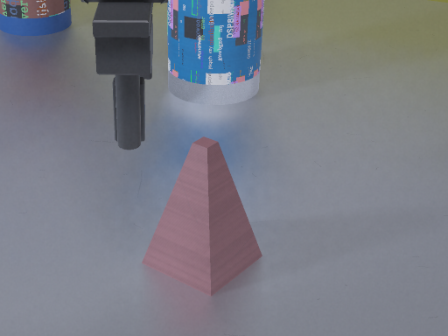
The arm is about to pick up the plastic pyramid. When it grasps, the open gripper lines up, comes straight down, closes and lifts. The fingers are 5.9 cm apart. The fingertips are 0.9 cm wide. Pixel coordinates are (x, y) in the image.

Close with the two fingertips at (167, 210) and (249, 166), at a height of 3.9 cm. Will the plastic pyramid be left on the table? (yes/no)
no
